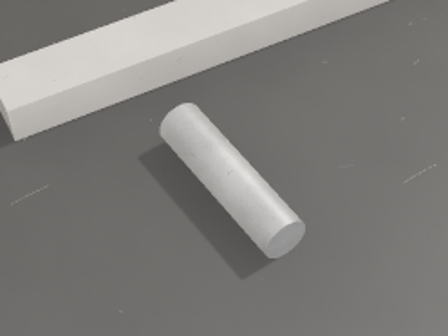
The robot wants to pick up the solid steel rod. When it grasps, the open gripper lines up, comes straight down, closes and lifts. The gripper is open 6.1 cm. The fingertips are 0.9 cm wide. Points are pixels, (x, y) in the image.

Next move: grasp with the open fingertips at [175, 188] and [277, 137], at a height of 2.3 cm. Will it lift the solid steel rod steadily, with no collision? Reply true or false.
false
